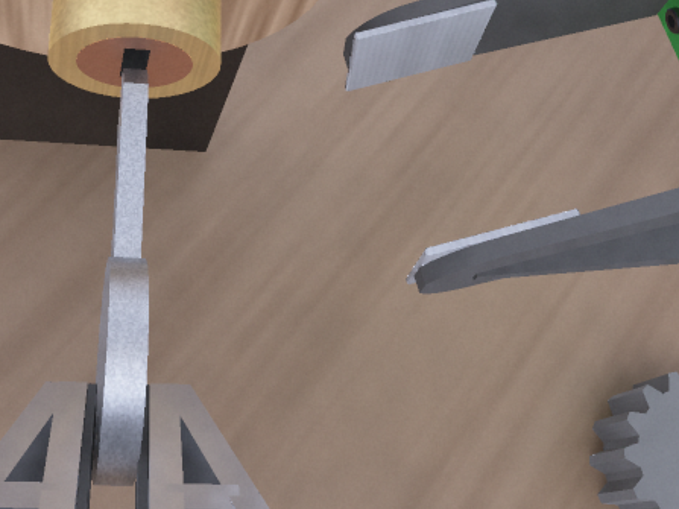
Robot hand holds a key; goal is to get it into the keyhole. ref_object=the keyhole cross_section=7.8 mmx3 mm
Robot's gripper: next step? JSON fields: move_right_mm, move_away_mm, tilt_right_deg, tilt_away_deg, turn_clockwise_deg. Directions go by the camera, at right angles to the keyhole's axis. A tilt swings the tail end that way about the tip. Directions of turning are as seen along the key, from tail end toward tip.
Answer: {"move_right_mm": 0.0, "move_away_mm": 0.0, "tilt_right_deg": 0, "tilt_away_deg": 0, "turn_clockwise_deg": 0}
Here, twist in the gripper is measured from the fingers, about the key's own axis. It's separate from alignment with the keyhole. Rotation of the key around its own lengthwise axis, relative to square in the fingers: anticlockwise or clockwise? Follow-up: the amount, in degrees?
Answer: clockwise, 3°
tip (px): (134, 73)
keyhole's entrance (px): (134, 63)
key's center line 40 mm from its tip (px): (115, 444)
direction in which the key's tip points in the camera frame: [0.00, -0.88, 0.48]
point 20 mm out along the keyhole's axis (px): (126, 231)
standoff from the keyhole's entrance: 1.2 mm
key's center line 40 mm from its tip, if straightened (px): (115, 444)
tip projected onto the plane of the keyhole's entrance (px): (135, 63)
